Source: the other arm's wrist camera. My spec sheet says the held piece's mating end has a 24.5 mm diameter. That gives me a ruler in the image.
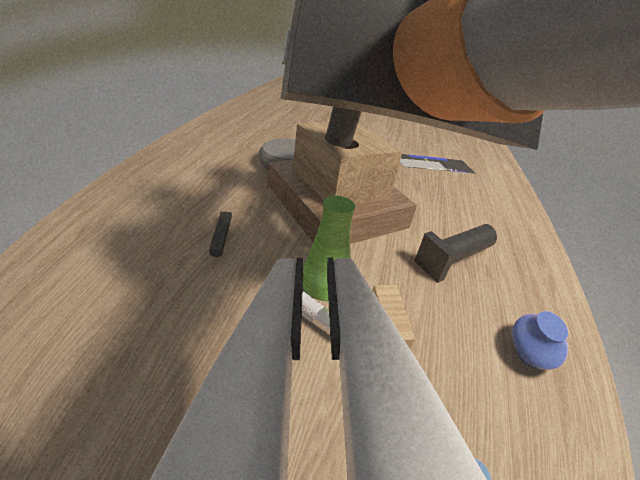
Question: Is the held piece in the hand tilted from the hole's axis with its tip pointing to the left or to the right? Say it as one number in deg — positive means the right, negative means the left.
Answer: -6

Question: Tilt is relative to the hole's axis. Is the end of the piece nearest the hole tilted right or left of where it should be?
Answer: left

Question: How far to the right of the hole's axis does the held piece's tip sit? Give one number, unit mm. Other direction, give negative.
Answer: -4.5

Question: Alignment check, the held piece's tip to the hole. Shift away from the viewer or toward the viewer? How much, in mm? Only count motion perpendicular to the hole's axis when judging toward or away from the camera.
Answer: Can't tell exactly from this view: somewhere between 7.0 mm toward and 4.0 mm away. A closer look or another angle would help.

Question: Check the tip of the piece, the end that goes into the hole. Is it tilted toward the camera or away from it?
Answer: Away from it
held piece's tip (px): (338,139)
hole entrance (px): (343,142)
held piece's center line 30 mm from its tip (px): (346,110)
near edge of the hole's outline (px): (342,148)
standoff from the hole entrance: 2.1 mm
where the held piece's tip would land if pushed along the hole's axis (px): (338,142)
